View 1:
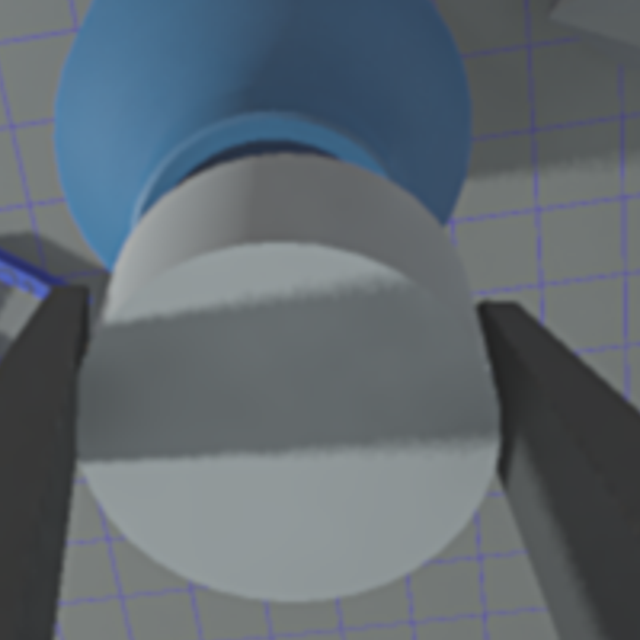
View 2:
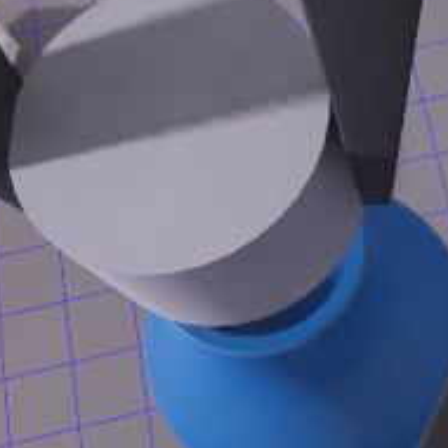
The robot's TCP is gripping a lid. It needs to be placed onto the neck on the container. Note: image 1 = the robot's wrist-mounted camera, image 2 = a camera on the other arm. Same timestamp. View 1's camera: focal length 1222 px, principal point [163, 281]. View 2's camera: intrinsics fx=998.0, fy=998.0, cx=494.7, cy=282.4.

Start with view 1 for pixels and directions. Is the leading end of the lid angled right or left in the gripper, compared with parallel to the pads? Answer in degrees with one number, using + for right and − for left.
5.8
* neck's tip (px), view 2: [257, 249]
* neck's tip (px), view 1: [270, 249]
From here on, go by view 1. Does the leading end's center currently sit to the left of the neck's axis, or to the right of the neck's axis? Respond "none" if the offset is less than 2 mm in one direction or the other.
none
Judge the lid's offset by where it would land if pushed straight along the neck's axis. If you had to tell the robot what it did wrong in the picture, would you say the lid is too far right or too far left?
I'd say it's too far right.
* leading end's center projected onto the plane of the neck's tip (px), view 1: [279, 247]
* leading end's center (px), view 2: [229, 191]
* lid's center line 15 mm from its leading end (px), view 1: [284, 389]
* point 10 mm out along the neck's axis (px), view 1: [273, 280]
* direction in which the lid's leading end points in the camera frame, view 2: [0.09, 0.31, 0.95]
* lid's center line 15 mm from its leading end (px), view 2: [193, 148]
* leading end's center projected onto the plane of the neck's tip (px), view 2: [264, 247]
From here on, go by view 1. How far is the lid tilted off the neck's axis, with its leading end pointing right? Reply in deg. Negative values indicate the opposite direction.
4.2
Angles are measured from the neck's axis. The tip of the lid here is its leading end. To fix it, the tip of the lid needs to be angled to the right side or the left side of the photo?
It needs to be angled to the left side.
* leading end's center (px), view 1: [287, 323]
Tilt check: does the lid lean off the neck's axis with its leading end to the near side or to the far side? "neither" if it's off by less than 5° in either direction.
neither
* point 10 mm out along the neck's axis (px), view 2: [243, 227]
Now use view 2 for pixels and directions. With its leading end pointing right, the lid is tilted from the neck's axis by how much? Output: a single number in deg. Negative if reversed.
3.9
